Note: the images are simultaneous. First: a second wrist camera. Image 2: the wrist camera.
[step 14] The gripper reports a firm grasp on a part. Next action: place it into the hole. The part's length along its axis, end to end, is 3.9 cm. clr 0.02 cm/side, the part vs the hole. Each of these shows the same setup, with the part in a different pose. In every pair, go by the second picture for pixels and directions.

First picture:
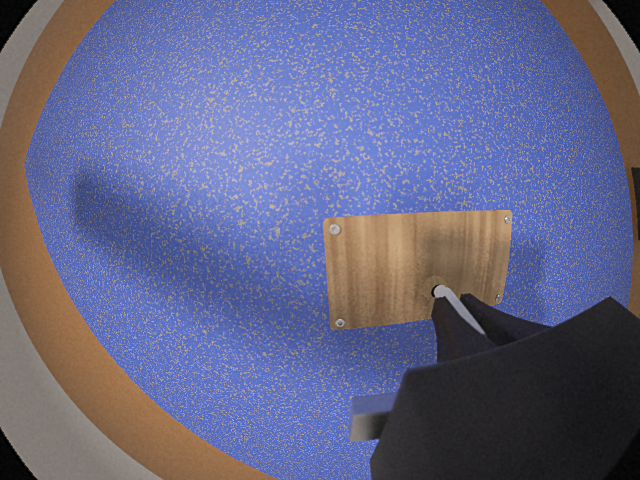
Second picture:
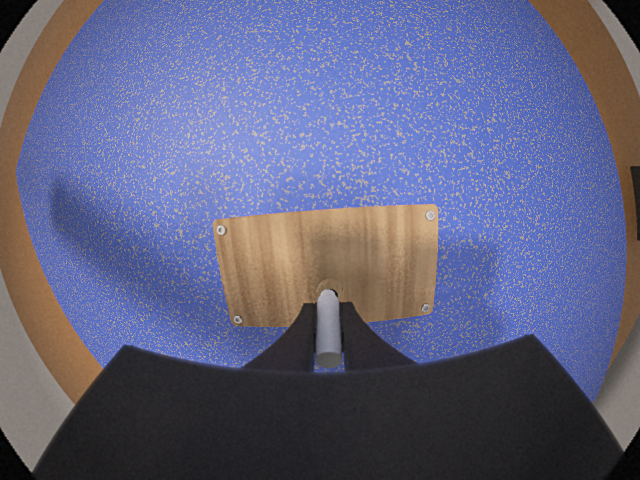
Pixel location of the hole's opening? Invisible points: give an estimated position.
[330, 296]
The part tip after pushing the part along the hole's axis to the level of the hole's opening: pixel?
[327, 291]
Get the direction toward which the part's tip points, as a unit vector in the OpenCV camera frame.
[0.02, -0.34, 0.94]

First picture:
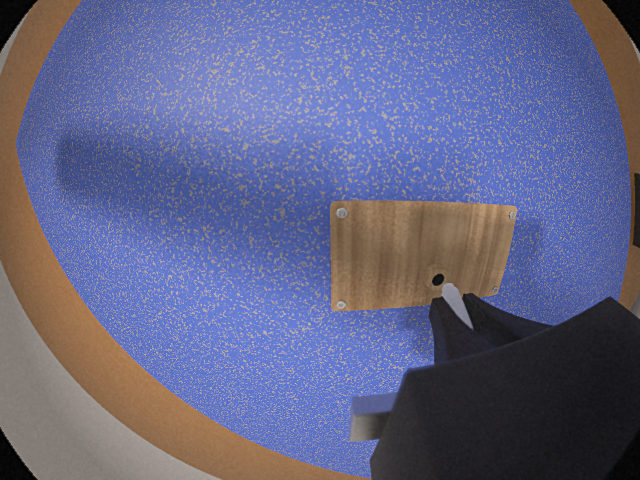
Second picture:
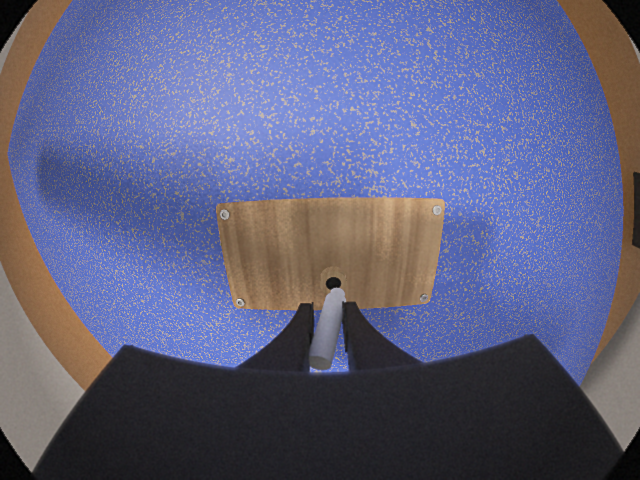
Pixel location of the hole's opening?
[333, 283]
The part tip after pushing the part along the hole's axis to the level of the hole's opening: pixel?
[336, 283]
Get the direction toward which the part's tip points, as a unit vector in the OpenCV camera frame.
[0.22, -0.42, 0.88]
